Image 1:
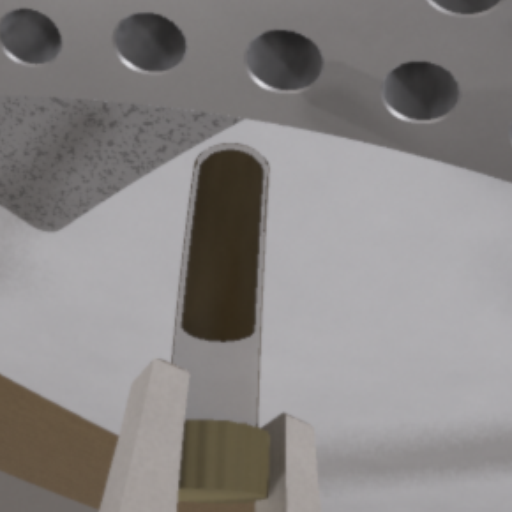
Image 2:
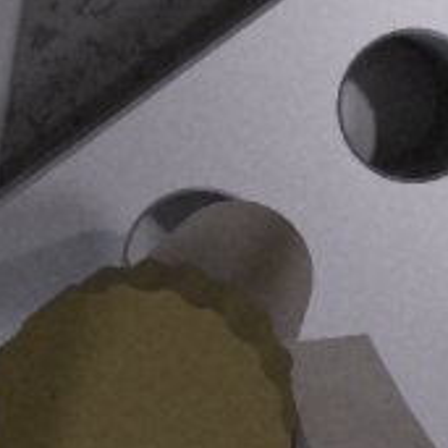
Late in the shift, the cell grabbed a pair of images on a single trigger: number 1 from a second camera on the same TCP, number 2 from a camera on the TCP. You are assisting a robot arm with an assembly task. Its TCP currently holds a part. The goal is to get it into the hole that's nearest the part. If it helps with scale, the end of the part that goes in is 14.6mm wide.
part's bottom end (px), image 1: (232, 164)
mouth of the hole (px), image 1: (283, 62)
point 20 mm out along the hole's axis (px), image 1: (266, 114)
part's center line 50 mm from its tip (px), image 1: (212, 417)
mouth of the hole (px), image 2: (199, 264)
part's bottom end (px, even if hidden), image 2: (238, 273)
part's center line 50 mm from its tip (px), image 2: (161, 393)
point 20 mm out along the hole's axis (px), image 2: (211, 290)
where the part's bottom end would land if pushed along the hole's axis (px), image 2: (214, 232)
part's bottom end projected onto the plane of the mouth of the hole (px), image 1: (267, 66)
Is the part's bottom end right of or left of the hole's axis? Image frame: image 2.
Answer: right
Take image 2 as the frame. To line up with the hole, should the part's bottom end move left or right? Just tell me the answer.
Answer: left
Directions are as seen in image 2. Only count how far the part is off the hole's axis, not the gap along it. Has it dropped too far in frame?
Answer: No
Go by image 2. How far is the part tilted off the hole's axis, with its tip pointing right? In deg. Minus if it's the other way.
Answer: +10
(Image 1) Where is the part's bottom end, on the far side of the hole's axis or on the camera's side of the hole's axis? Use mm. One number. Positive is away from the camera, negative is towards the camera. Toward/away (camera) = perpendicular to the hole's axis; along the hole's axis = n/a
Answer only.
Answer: +3
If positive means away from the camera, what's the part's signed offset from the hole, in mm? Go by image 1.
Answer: +3 mm
